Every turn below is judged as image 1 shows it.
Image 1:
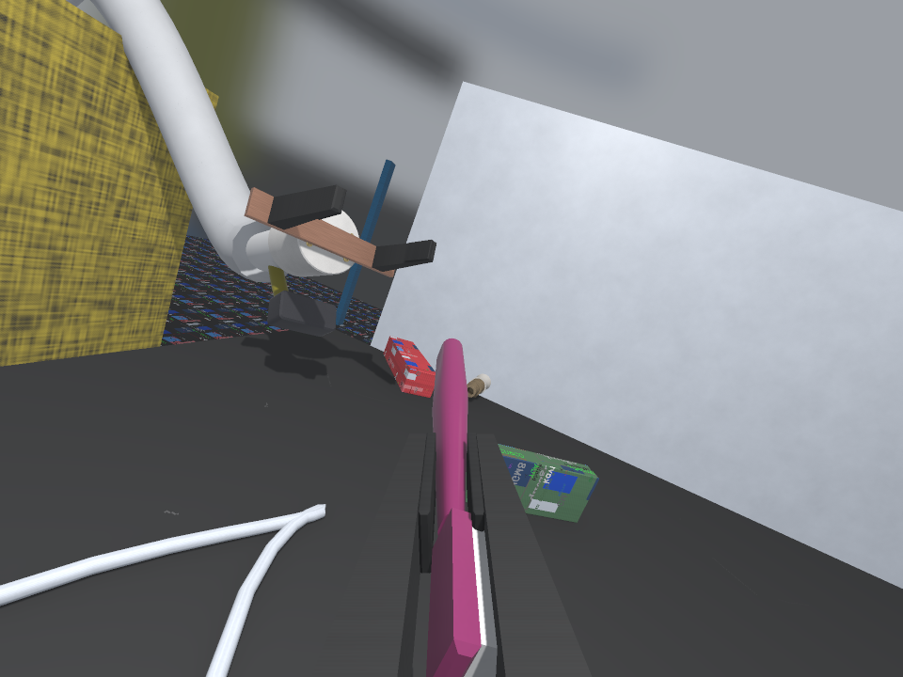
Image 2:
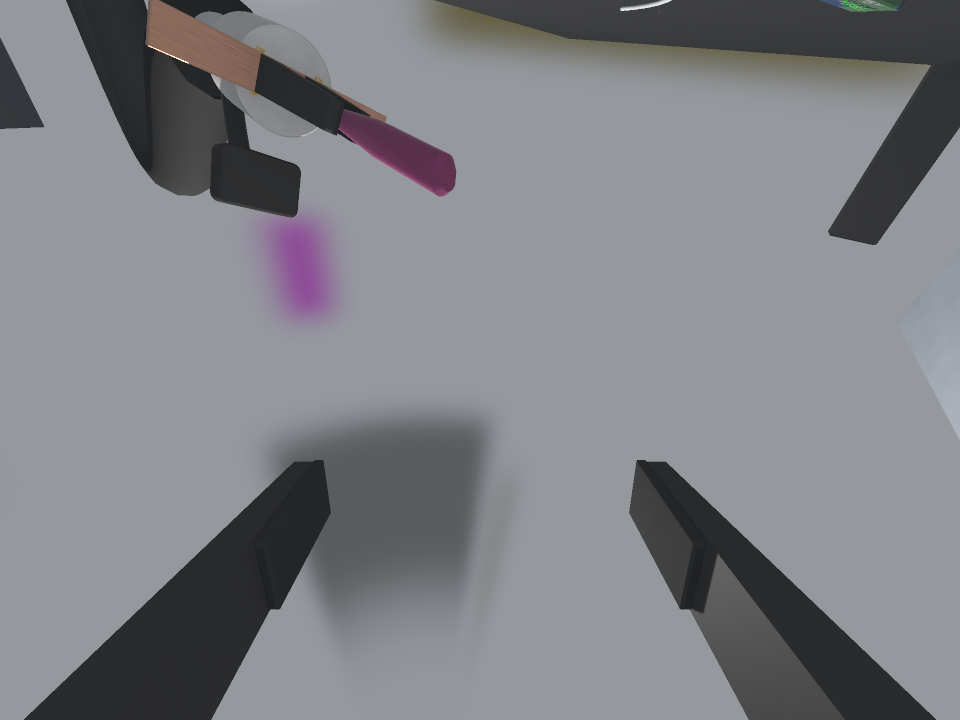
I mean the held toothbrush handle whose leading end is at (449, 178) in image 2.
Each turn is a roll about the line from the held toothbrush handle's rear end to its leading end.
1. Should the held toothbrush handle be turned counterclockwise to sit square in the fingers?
Yes
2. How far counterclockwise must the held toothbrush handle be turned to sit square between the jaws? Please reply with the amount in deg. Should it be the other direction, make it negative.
21
